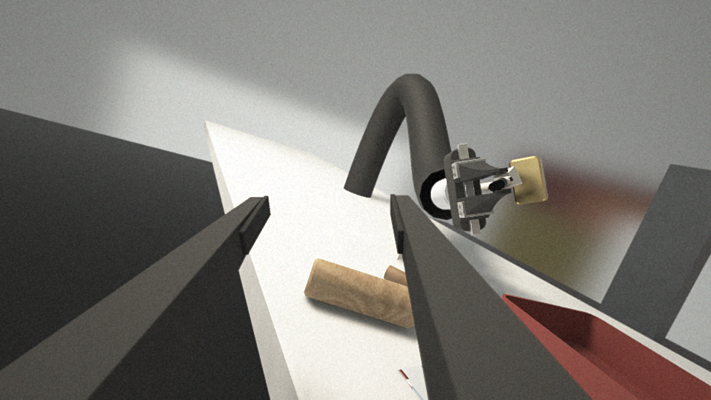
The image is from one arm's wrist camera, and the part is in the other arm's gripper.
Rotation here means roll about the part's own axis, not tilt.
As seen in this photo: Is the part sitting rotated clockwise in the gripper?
no
